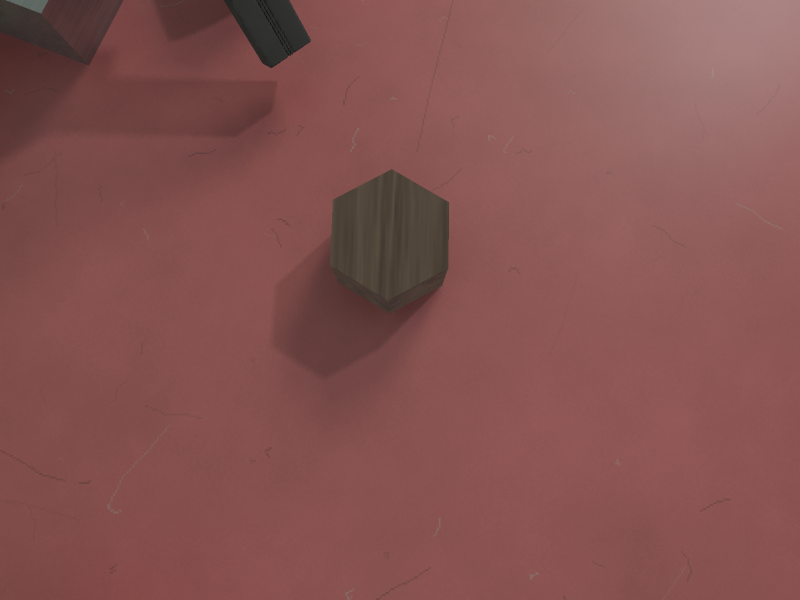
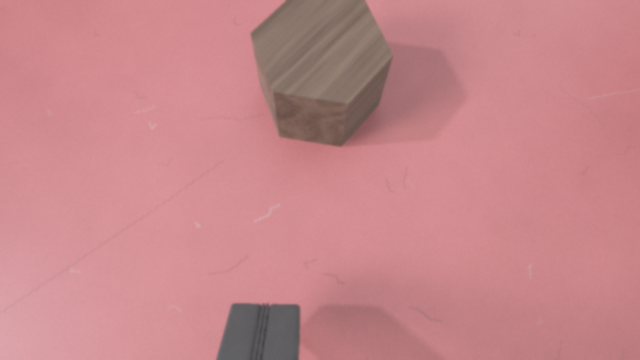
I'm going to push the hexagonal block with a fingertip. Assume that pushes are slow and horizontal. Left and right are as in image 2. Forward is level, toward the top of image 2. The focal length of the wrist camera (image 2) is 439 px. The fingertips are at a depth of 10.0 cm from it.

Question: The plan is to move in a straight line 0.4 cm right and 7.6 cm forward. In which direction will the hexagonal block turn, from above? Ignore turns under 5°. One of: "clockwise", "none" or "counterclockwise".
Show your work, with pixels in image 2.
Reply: The push goes from (266, 321) to (292, 46).
In image 2, it goes mostly up.
The center of mass is at (320, 72). Projected to the push's height, it's at (320, 67).
The push's line passes left of the center of mass.
Pushing up, left of the center of mass, turns it clockwise.
Answer: clockwise

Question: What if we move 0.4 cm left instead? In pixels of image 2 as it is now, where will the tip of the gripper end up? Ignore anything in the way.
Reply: (248, 321)

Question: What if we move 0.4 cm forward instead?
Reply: (266, 301)
